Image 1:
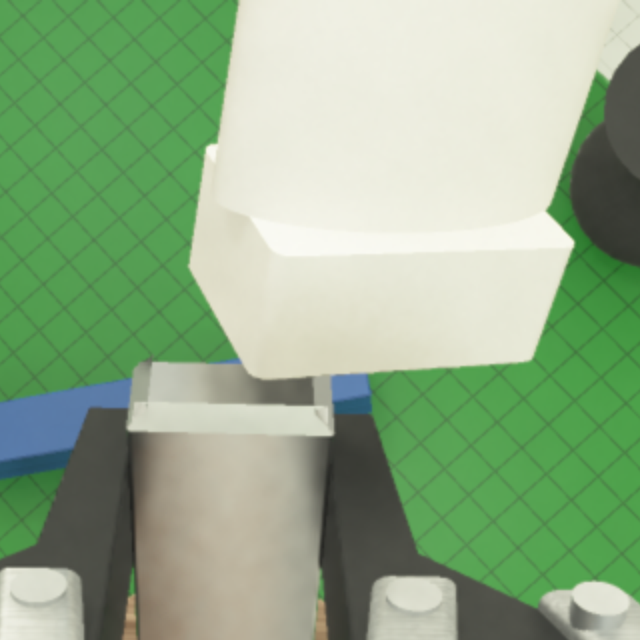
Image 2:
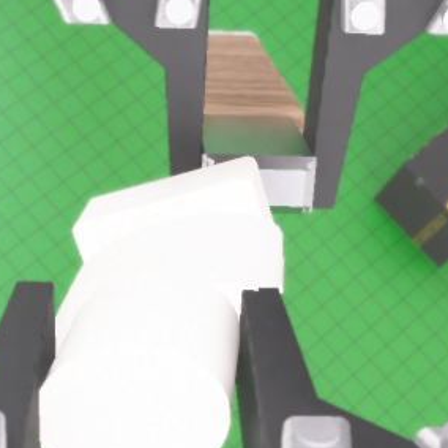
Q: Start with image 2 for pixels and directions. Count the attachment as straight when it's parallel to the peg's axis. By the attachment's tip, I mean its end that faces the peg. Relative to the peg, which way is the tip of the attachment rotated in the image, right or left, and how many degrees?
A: Right, 8 degrees

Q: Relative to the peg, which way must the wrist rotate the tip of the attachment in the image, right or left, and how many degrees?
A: Left, 8 degrees

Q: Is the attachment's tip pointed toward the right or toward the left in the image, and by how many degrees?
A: Toward the right, 8°

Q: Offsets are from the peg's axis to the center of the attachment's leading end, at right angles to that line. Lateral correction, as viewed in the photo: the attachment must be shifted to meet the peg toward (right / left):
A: Right

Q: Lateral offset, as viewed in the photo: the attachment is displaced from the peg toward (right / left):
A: Left

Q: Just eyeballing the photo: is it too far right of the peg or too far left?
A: It's too far left.

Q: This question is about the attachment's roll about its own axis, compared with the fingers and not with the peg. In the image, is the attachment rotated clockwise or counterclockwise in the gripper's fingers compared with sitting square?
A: counterclockwise

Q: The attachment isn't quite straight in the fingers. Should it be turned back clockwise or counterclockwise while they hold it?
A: It should be turned back clockwise, 19 degrees.

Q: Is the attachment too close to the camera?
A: No.

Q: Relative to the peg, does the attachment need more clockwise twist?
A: Yes.
